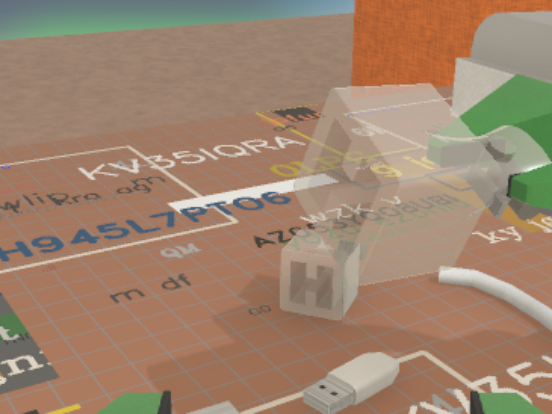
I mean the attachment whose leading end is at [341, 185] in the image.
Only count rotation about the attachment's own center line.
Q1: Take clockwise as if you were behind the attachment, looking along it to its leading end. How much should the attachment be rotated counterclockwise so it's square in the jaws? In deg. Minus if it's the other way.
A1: -25

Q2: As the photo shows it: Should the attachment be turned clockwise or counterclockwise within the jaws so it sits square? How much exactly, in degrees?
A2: counterclockwise, 25°

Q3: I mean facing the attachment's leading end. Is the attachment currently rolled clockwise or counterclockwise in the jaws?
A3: clockwise

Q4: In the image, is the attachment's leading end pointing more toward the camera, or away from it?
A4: toward

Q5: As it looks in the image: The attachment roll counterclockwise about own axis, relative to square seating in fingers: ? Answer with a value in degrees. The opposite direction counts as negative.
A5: -25
